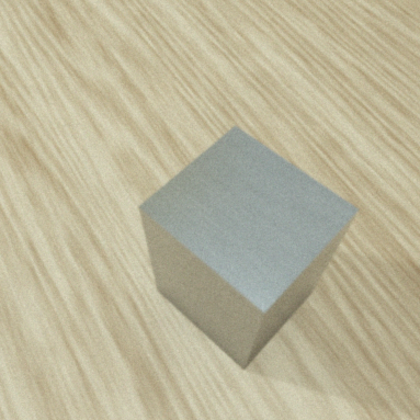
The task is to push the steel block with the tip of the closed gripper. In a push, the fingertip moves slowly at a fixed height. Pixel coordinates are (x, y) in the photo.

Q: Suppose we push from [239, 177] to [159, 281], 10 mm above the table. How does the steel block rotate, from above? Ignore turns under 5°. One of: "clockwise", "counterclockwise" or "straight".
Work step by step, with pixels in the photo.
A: In the photo, it goes mostly down.
The center of mass is at [239, 257]. Projected to the push's height, it's at [235, 283].
The push's line passes left of the center of mass.
Pushing down, left of the center of mass, turns it counterclockwise.
Answer: counterclockwise
